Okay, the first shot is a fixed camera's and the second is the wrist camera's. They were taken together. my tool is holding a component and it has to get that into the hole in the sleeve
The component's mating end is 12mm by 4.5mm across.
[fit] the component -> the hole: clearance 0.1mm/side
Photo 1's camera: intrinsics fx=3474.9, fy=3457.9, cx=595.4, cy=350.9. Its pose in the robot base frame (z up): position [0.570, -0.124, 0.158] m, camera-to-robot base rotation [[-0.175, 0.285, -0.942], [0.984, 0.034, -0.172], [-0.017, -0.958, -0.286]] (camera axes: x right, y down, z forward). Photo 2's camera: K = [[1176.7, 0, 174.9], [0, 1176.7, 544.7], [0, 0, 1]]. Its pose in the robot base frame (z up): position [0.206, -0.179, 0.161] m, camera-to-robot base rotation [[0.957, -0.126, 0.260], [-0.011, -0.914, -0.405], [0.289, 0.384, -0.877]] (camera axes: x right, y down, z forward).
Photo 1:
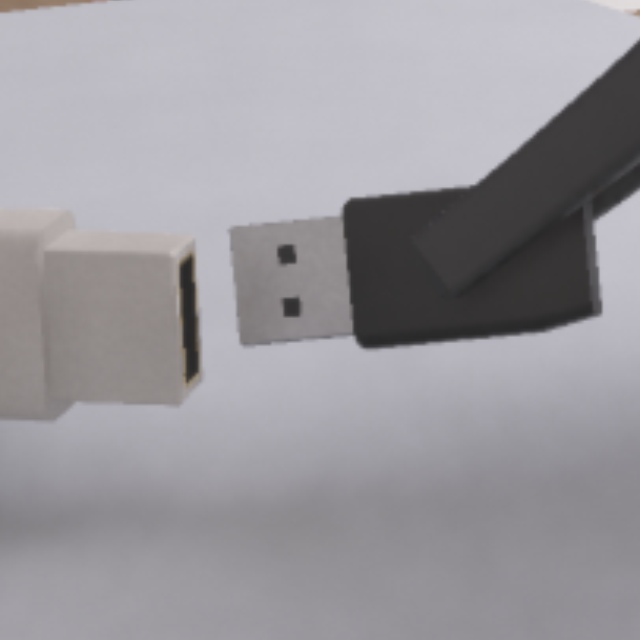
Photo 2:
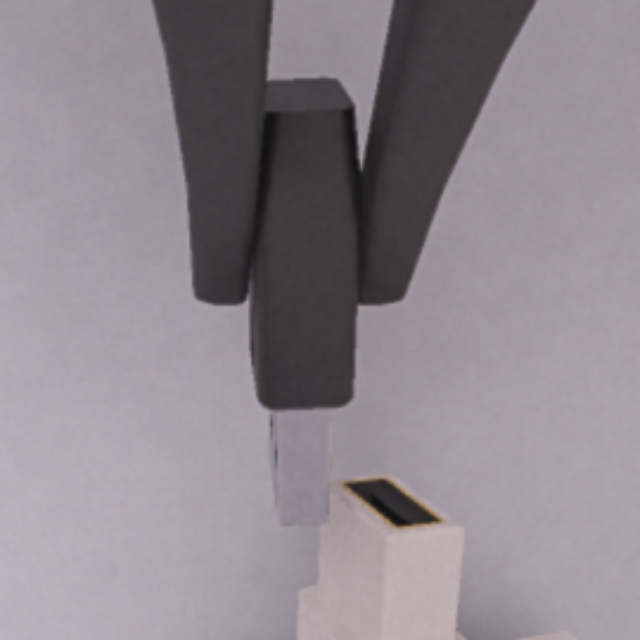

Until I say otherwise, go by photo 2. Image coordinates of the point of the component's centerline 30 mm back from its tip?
(301,170)
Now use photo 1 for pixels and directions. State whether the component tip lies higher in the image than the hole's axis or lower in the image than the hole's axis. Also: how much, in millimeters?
Higher, 3.4 mm
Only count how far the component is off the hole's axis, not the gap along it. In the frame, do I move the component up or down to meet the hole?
down
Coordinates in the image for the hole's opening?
(188,319)
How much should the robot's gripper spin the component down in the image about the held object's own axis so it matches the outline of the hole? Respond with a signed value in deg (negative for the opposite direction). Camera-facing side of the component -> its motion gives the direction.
17
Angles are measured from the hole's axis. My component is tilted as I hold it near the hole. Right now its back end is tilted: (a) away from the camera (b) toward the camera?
a
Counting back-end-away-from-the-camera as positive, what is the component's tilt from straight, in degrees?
2 degrees
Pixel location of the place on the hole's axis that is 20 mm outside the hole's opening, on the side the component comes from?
(388,326)
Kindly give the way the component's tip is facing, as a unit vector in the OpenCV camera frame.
[-0.99, 0.10, 0.14]
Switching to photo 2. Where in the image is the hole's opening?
(390,502)
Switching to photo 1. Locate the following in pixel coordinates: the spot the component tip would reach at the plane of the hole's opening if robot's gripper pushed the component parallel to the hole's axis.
(217,286)
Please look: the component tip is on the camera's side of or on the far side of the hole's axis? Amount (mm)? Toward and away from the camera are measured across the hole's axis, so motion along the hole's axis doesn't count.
Far side, 9.5 mm
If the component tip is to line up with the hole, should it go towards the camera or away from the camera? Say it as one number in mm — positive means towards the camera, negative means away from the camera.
9.5
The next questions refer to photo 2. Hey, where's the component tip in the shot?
(297,494)
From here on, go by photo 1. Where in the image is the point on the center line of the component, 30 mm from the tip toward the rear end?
(533,256)
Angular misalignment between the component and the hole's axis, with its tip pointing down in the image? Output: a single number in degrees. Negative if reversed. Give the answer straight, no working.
8
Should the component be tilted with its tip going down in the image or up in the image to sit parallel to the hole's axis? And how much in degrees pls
Up, 8 degrees
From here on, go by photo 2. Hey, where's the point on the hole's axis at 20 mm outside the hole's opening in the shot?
(404,297)
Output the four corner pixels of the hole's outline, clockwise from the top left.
(342,483), (384,478), (442,522), (396,528)
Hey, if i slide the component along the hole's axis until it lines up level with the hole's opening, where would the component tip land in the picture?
(297,516)
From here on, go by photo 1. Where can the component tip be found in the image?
(239,287)
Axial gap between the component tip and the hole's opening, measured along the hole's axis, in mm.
2.3 mm
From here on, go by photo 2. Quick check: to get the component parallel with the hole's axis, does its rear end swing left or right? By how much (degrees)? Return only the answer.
Right, 1 degree
